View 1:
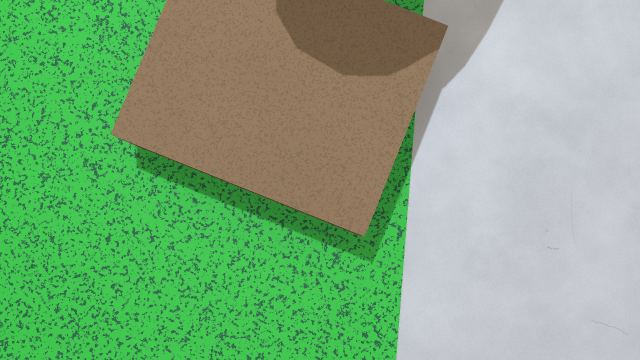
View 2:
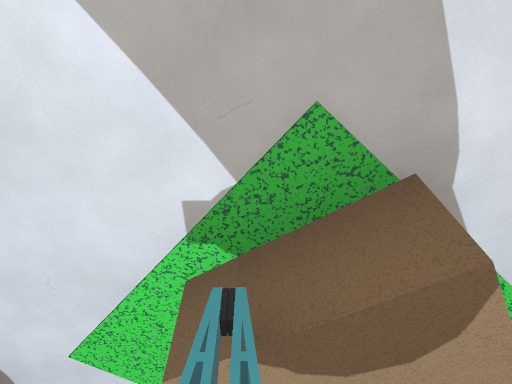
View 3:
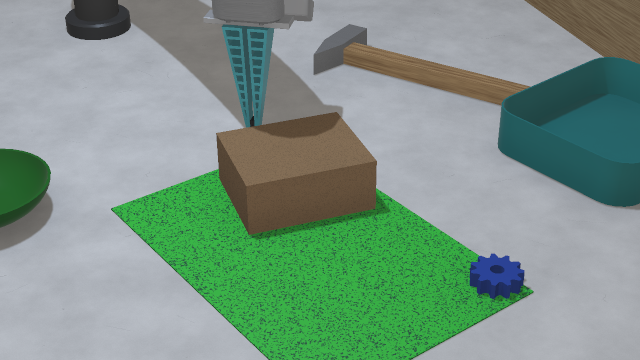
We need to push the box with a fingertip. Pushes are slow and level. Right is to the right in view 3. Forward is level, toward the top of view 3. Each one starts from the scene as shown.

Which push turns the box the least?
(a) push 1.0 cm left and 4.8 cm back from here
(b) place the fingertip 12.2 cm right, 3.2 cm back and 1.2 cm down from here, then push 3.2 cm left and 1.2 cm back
(b)

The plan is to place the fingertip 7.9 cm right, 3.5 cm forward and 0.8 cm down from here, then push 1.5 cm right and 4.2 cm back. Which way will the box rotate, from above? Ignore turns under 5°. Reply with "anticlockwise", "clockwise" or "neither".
clockwise

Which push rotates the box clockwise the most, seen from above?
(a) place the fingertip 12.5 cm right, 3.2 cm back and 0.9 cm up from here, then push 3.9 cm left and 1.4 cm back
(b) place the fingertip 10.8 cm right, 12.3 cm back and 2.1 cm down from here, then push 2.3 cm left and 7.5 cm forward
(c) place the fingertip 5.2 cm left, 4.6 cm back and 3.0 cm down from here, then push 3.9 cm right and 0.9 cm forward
(c)

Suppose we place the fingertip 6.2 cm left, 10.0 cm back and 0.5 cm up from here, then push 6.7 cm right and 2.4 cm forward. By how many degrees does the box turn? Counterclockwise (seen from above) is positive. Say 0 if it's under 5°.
0

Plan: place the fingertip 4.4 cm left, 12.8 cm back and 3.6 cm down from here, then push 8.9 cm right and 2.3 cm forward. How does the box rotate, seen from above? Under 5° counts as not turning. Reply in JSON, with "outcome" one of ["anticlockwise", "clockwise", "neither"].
{"outcome": "anticlockwise"}

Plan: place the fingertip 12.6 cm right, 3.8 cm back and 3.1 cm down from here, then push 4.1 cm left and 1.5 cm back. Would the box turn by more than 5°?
No.

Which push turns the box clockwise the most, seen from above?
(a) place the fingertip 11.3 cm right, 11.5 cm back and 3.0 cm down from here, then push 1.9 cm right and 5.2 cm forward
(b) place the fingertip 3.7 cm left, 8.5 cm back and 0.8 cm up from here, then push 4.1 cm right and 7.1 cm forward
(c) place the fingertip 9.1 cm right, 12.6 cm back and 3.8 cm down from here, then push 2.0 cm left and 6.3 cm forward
(b)

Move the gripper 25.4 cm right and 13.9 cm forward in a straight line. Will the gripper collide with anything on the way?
No
